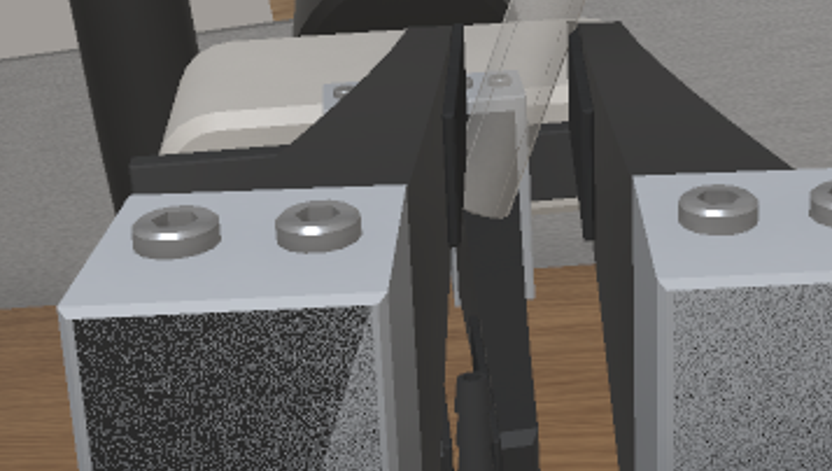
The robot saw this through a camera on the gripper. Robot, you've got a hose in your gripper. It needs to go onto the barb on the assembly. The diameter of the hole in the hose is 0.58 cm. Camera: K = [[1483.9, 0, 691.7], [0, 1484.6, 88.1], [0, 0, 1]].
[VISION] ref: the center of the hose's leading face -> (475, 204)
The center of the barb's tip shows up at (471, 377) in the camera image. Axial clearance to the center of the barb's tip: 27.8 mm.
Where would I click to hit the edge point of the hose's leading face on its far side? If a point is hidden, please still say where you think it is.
(475, 195)
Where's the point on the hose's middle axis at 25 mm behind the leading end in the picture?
(538, 27)
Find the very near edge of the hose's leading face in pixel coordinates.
(475, 214)
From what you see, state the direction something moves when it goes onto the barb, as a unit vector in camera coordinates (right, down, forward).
[0.01, 0.98, 0.18]
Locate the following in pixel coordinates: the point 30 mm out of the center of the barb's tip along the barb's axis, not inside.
(462, 170)
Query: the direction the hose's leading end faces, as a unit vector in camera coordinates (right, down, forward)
[-0.35, 0.93, 0.15]
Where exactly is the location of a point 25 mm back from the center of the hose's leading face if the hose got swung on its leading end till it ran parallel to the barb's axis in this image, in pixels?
(467, 16)
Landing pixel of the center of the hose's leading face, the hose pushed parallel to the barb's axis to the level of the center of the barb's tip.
(483, 404)
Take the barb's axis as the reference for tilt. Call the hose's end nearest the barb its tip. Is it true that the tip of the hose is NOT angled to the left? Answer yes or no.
no
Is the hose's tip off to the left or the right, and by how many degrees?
The left, 21.1°
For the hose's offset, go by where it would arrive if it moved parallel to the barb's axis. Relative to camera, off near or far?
Near
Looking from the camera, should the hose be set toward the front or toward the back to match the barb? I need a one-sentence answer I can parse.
It should be set toward the back.
